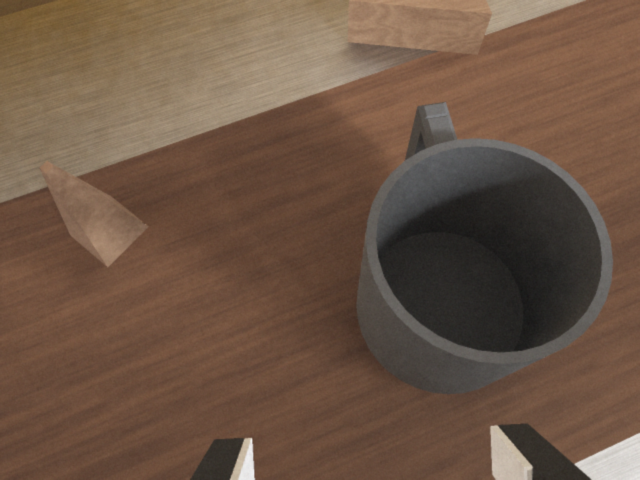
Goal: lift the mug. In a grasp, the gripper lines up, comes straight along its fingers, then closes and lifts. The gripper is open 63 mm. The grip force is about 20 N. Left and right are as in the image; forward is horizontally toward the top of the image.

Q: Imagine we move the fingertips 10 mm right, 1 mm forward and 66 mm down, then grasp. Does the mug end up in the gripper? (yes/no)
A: no

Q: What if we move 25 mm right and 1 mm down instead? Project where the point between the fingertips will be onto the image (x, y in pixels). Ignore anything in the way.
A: [464, 455]

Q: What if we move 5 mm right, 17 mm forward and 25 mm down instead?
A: [380, 399]
